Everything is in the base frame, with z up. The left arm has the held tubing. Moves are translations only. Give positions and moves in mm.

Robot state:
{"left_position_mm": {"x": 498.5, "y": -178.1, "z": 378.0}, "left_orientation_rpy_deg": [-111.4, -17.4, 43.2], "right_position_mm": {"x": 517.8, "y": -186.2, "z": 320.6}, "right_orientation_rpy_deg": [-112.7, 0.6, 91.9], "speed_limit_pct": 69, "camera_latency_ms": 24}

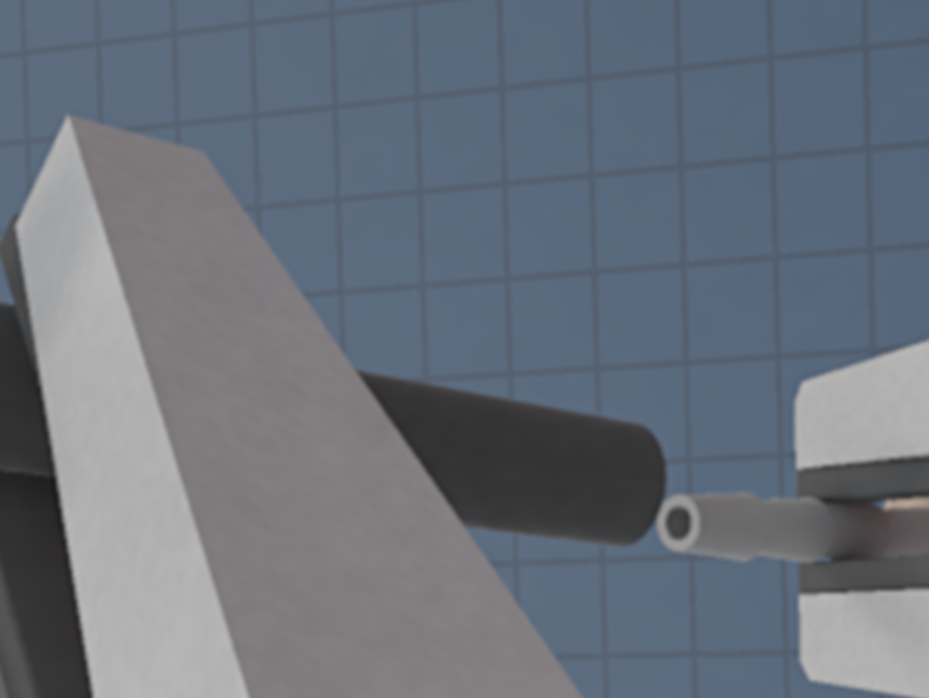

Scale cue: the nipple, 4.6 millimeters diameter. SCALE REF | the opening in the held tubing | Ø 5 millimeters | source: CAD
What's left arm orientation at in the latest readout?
[-111.4, -17.4, 43.2]

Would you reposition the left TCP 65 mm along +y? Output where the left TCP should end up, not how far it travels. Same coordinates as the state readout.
{"x": 498.5, "y": -113.1, "z": 378.0}
